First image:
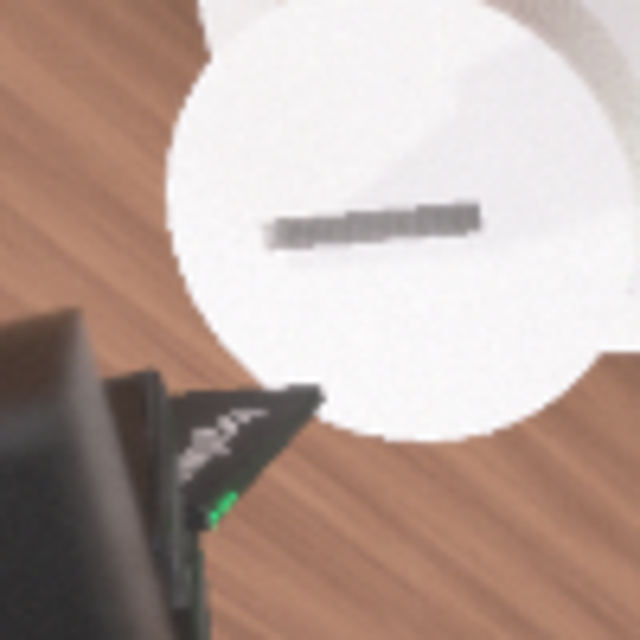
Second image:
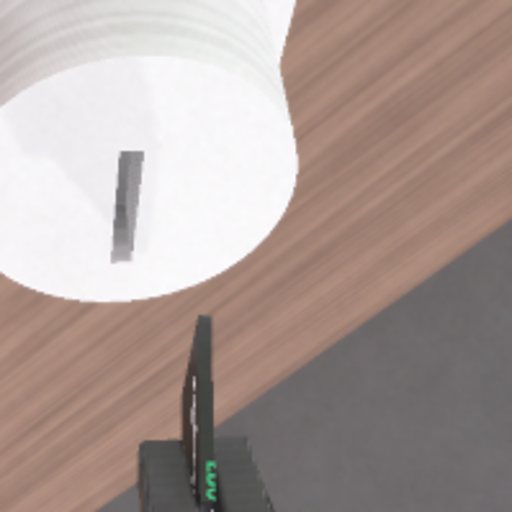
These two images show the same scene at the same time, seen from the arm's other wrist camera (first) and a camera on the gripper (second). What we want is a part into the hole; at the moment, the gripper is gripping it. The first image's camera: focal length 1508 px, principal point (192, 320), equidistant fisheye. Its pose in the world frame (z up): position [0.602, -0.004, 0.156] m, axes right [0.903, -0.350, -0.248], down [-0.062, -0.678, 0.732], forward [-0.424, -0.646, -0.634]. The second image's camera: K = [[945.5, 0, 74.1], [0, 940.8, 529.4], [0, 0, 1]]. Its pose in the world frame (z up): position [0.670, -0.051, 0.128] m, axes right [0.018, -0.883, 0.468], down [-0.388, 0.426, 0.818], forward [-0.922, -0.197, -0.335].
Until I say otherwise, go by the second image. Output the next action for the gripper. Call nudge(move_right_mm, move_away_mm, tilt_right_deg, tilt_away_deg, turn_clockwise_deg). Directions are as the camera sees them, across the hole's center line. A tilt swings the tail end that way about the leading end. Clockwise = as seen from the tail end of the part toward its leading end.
nudge(-8.1, -14.7, 6, 2, 1)
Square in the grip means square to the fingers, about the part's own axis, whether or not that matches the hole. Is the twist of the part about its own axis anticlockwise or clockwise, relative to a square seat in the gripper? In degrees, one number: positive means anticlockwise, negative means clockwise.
0
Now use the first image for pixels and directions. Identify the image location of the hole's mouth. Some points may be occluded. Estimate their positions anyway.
(368, 227)
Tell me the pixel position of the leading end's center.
(216, 399)
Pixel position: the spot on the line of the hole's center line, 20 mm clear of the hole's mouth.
(314, 295)
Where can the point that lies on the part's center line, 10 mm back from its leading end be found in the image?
(179, 432)
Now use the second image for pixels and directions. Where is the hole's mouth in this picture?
(126, 211)
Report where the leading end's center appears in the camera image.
(195, 358)
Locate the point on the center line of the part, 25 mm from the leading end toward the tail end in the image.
(196, 493)
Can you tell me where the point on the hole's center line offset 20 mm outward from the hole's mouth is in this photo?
(137, 314)
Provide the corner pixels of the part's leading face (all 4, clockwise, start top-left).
(198, 314), (211, 314), (193, 396), (181, 396)
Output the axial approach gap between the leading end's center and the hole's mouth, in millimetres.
20.1 mm
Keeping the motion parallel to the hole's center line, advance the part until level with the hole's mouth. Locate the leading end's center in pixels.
(181, 260)
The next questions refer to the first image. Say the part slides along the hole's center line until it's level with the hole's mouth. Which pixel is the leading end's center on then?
(278, 323)
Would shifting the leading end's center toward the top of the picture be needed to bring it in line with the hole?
Yes
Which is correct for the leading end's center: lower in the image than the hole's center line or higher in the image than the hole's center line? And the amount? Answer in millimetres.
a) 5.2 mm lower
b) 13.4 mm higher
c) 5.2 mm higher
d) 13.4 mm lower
d
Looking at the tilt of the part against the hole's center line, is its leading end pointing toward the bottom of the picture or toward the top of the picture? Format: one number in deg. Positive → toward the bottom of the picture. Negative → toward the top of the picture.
+6
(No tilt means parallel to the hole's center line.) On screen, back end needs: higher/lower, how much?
Lower, 6°
